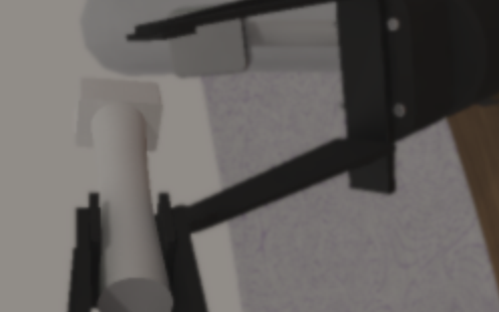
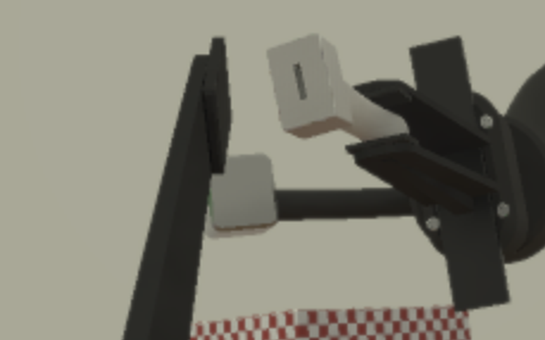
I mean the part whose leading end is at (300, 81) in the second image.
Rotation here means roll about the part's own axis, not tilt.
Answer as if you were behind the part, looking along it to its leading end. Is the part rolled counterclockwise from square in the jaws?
no
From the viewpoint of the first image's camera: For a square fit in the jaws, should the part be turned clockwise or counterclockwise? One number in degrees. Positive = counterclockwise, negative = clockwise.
+4
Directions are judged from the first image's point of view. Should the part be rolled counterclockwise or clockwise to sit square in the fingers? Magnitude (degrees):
counterclockwise, 4°
